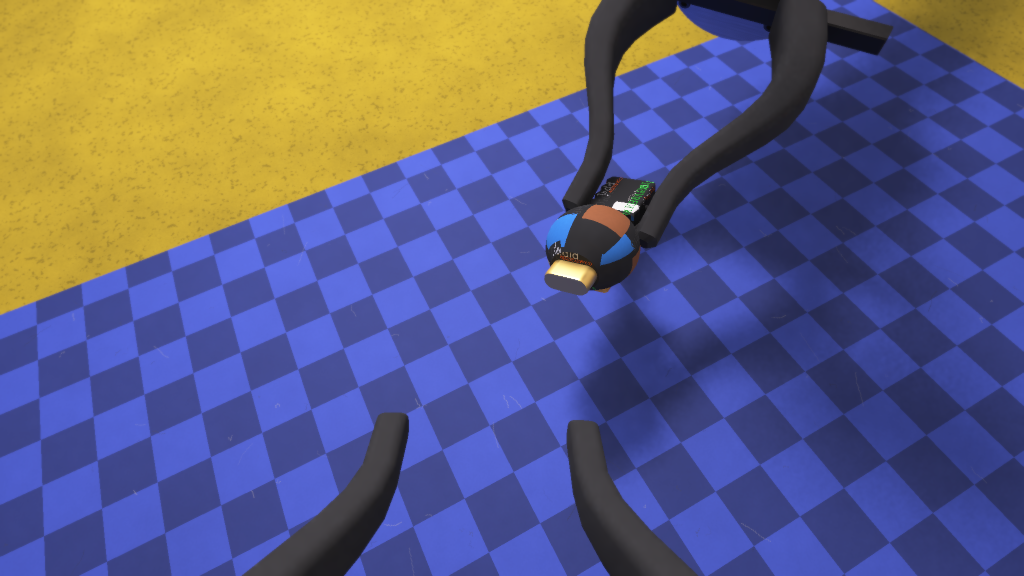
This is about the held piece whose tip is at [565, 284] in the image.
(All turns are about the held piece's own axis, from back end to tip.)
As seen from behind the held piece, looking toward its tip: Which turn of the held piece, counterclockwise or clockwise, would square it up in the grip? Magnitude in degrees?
counterclockwise, 14.5°
